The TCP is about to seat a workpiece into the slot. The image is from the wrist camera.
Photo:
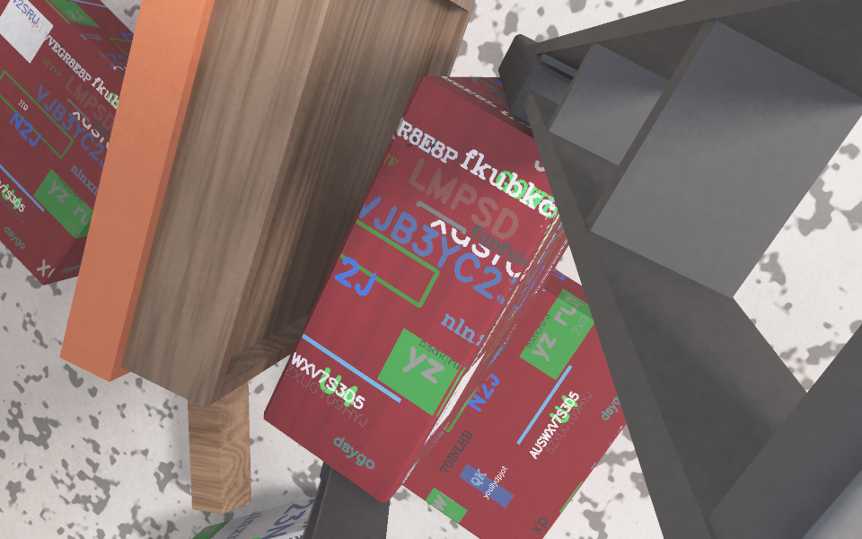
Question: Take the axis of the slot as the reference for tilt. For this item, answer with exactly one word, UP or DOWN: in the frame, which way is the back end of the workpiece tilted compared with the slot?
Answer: DOWN
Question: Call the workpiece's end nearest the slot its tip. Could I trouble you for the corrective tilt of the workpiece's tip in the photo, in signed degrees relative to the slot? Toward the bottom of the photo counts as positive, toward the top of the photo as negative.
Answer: +9°
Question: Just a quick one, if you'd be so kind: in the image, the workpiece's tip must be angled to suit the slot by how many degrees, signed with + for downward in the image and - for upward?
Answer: +9°
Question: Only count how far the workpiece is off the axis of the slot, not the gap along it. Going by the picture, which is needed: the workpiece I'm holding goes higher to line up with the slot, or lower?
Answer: higher
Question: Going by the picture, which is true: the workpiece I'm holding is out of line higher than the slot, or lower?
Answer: lower
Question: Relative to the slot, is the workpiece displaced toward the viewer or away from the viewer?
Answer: Away from the viewer
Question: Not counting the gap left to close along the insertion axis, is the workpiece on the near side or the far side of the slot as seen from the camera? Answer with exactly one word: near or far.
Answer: far
